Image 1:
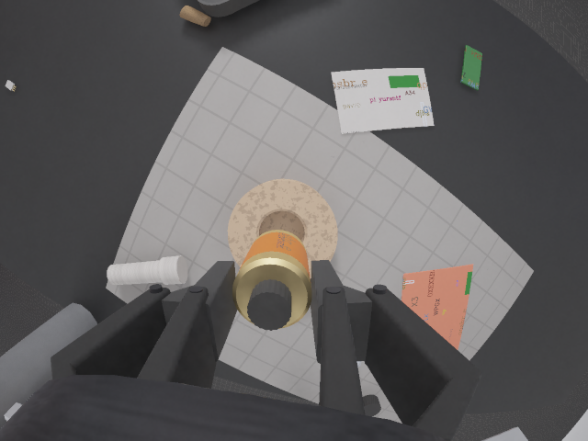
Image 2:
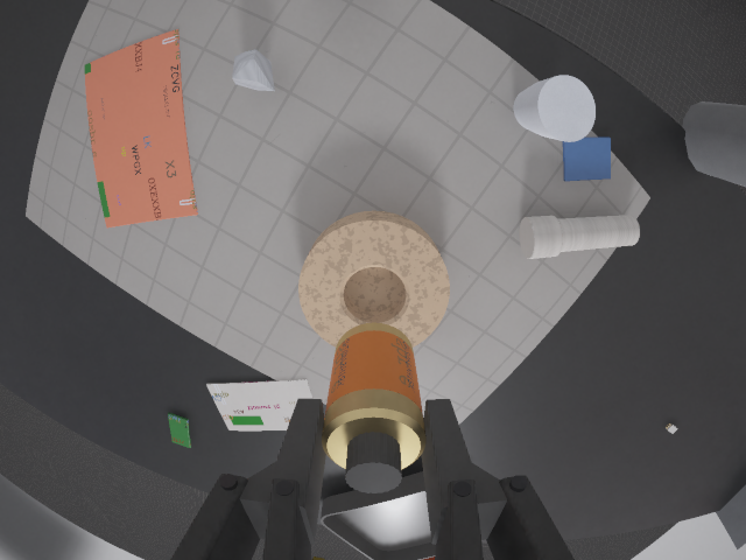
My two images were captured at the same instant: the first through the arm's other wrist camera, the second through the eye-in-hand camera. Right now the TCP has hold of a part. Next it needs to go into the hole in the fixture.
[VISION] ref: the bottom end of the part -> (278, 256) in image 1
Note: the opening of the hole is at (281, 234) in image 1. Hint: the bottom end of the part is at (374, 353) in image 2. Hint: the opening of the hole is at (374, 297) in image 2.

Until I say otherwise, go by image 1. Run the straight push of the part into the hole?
Yes. It's lined up and straight, so slide it straight in.

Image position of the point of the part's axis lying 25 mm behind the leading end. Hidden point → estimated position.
(275, 272)

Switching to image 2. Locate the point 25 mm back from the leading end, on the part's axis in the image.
(374, 391)

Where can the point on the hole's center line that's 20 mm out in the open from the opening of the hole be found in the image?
(374, 315)

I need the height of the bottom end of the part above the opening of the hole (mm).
54.4

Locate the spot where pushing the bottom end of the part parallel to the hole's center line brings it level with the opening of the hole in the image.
(374, 297)

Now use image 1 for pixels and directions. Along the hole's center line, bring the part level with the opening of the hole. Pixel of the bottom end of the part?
(282, 234)
